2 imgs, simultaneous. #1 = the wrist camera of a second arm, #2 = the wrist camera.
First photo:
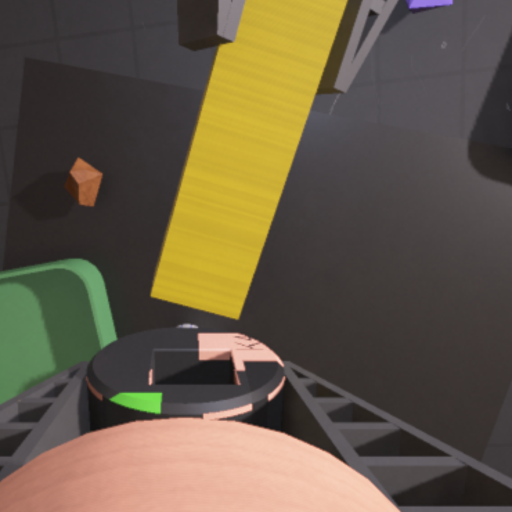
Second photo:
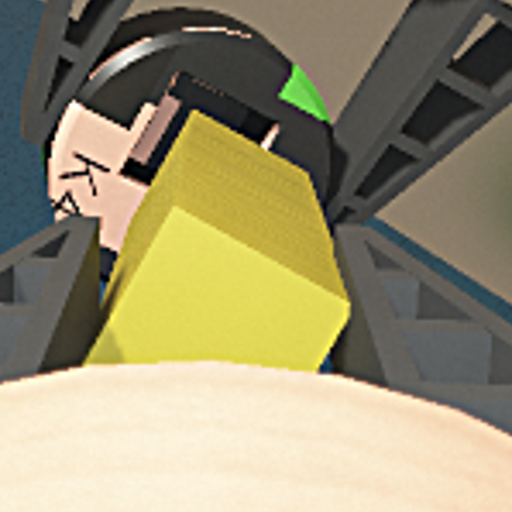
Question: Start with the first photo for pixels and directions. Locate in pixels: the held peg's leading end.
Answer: (193, 293)
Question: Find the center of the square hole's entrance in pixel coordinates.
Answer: (192, 364)
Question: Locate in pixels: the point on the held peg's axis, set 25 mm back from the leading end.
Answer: (219, 207)
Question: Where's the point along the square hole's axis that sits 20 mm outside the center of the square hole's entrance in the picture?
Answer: (193, 299)
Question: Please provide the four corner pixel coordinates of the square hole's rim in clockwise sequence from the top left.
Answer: (154, 349), (230, 349), (238, 383), (148, 383)
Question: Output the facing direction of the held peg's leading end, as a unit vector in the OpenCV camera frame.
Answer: [-0.27, 0.91, 0.31]
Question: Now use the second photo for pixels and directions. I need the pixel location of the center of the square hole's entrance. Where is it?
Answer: (200, 151)
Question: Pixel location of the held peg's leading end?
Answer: (218, 196)
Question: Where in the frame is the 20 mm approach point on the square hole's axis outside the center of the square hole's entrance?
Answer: (223, 186)
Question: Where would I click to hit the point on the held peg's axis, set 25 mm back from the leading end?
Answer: (217, 228)
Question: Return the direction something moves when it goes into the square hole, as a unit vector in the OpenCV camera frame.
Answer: [-0.20, -0.26, 0.94]
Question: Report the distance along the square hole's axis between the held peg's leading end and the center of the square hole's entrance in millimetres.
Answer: 21.0 mm
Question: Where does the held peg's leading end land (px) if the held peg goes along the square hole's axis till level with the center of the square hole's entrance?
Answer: (195, 159)
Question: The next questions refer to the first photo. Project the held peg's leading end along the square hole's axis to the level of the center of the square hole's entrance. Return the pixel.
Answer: (193, 362)
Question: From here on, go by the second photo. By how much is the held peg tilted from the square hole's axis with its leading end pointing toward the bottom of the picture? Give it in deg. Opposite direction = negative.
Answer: +9
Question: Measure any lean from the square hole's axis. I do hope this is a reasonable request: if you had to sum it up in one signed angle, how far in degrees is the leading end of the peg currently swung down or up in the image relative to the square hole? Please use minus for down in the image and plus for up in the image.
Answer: -9°
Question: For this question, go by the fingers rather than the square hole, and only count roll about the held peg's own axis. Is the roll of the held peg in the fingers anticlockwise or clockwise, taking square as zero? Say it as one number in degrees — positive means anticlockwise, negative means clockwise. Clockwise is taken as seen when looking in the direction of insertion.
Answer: -27
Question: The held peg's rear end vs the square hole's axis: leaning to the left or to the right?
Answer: Left
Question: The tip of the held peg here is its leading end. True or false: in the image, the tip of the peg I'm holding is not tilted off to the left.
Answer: True
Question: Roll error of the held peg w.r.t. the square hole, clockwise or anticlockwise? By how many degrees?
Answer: 1 degree anticlockwise
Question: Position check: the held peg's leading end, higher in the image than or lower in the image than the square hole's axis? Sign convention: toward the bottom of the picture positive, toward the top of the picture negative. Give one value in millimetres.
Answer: +1.6
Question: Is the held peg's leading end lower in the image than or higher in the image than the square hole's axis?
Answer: Lower
